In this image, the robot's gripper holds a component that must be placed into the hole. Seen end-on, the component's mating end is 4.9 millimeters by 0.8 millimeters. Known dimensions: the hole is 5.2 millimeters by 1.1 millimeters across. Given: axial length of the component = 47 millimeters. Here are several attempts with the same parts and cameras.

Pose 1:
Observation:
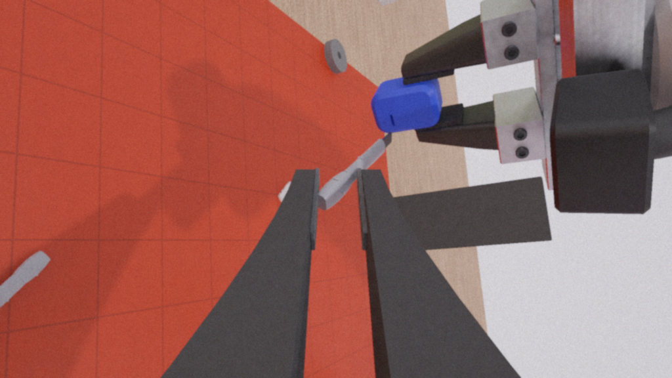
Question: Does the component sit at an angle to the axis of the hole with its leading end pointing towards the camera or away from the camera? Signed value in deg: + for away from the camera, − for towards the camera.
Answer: -10
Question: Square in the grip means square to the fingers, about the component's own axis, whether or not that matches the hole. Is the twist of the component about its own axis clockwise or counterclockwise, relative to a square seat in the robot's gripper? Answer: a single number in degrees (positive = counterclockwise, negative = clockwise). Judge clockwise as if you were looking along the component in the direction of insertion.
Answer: +4
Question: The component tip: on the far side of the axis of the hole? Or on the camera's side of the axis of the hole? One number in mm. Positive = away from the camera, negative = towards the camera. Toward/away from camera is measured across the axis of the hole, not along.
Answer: +3.3
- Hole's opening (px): (392, 120)
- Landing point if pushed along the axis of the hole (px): (394, 128)

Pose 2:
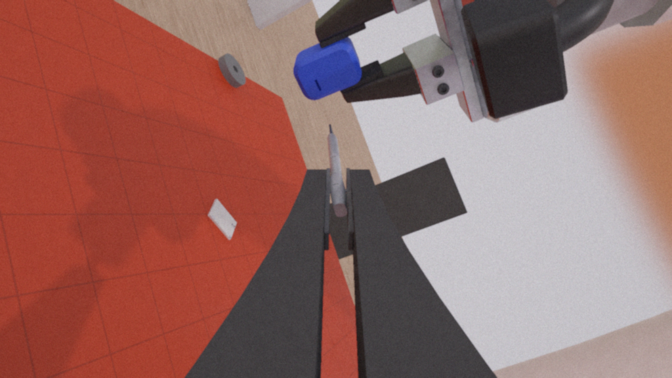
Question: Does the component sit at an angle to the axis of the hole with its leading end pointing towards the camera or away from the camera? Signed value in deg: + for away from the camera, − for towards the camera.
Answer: -9
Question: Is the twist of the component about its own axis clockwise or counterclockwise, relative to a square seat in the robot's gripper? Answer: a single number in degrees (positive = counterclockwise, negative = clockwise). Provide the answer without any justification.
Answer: +13
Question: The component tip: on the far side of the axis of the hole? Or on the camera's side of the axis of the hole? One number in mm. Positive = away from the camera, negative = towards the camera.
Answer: +14.0
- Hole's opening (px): (318, 85)
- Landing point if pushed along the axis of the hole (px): (331, 116)

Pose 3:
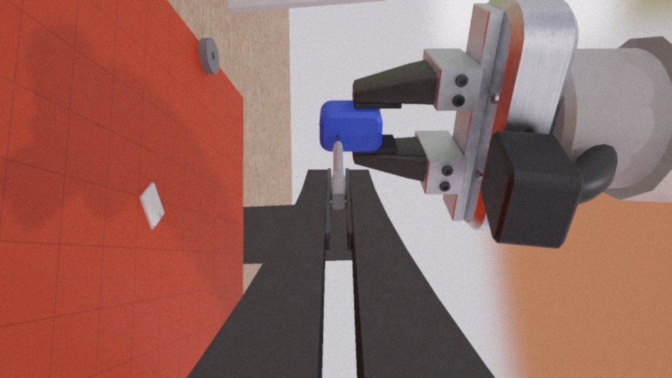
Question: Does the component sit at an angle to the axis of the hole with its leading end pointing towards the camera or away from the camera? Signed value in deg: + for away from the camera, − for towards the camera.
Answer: 0
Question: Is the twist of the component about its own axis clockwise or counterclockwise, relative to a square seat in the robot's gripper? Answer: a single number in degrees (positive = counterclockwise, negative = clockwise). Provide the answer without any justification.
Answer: 0
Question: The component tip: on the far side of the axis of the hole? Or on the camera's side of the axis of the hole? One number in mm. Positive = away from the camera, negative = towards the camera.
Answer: 0.0
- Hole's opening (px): (337, 140)
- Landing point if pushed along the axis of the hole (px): (337, 140)

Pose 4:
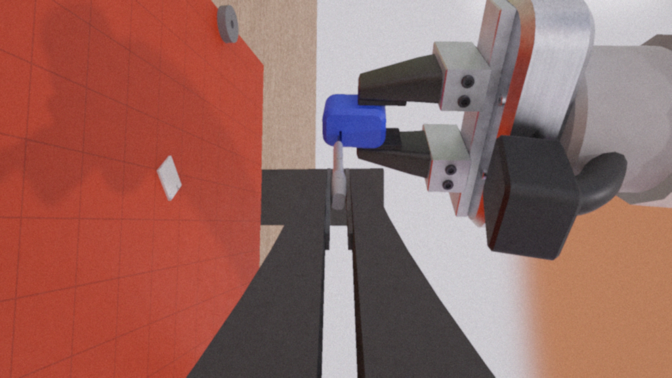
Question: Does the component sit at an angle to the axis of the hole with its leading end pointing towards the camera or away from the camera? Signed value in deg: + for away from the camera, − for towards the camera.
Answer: +6
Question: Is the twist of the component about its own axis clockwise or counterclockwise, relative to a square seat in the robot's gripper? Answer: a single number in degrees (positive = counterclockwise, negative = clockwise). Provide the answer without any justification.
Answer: -6
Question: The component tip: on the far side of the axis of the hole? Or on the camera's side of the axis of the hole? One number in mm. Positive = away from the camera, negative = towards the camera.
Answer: +1.9
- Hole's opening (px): (340, 136)
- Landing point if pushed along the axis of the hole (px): (338, 139)

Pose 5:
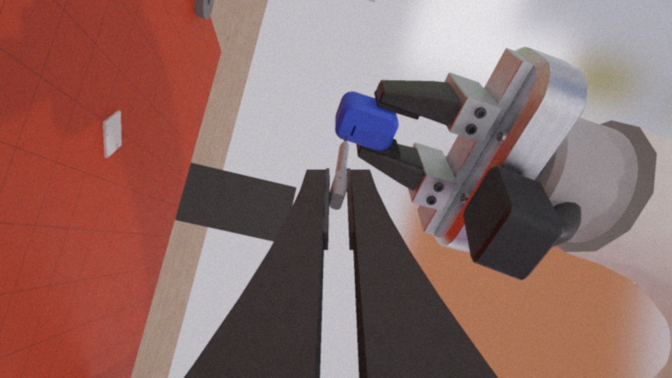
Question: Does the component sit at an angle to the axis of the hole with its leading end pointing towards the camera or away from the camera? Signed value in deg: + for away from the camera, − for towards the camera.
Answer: +1
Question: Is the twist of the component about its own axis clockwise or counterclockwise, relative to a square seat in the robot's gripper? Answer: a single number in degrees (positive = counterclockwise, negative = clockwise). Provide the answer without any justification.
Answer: -15
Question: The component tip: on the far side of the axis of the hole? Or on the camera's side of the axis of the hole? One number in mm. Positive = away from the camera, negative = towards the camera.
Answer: -0.6
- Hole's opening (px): (353, 130)
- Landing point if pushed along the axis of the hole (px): (344, 130)

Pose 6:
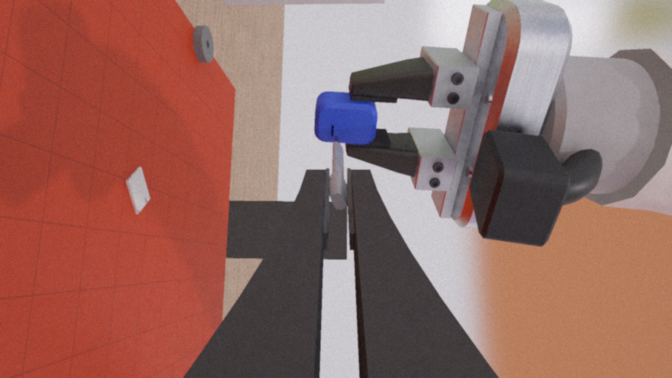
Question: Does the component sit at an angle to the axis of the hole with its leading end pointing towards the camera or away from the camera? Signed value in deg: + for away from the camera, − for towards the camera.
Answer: 0
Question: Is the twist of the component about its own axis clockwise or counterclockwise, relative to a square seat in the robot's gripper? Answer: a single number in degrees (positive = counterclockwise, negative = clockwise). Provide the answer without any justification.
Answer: +23
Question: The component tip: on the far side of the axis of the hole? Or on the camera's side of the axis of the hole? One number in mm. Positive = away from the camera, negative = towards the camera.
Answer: +2.8
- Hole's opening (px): (332, 130)
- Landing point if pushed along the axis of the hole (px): (337, 136)
